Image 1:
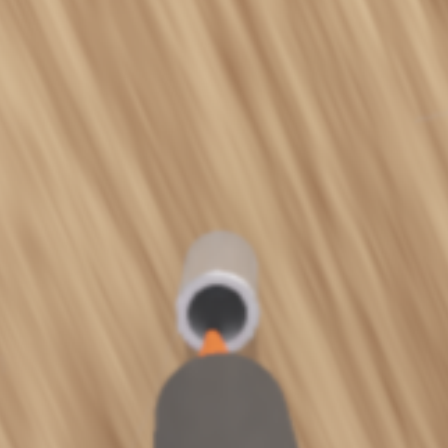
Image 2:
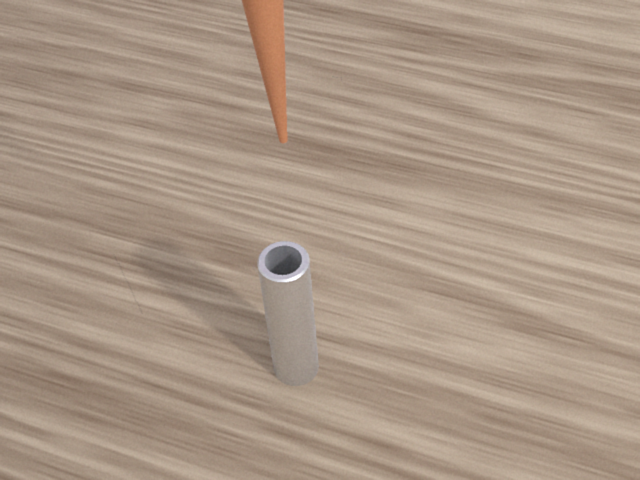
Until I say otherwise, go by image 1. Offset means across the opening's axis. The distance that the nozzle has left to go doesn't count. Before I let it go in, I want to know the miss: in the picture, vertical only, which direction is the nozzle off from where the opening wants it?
Up
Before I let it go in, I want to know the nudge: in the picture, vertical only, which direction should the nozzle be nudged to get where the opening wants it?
Down
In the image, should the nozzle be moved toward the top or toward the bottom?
Bottom
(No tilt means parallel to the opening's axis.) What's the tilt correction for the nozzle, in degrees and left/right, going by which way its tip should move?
2° right
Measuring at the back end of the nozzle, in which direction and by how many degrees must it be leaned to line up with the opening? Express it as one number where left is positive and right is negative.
+2°
